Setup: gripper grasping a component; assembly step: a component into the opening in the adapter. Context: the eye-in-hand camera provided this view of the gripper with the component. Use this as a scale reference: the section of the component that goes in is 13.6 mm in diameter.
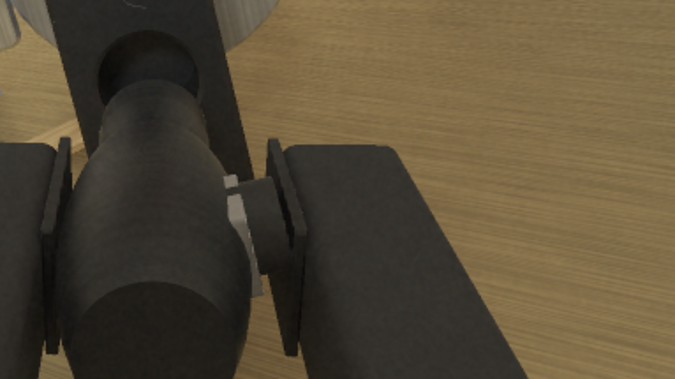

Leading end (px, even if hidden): (153,126)
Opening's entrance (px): (148,84)
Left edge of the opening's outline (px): (97,82)
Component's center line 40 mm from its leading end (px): (153,350)
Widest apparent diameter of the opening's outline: 102 px
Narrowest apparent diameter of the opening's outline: 97 px
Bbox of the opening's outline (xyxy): [97, 35, 199, 132]
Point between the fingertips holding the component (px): (168,192)
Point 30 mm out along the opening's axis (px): (144,183)
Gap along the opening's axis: 16 mm
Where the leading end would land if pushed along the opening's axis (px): (154,83)
